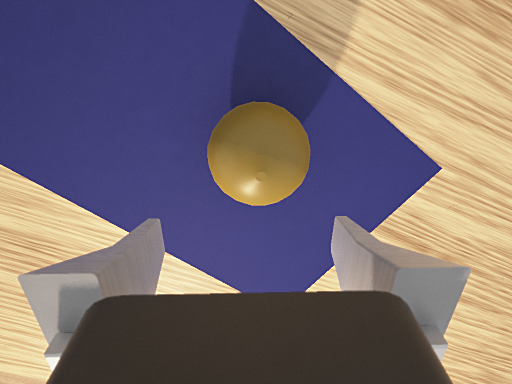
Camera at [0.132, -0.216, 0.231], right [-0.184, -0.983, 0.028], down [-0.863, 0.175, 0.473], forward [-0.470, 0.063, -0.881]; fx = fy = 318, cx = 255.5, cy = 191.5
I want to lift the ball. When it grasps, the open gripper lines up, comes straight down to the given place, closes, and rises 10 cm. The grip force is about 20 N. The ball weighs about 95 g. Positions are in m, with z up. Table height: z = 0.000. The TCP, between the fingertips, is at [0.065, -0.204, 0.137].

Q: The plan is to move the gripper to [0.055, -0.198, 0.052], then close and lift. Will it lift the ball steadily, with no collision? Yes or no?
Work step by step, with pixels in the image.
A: Open fingertips: [191, 167] and [291, 166]
Their height above the table: 0.052 m
Way in: a finger hits the ball at [293, 168].
Answer: No
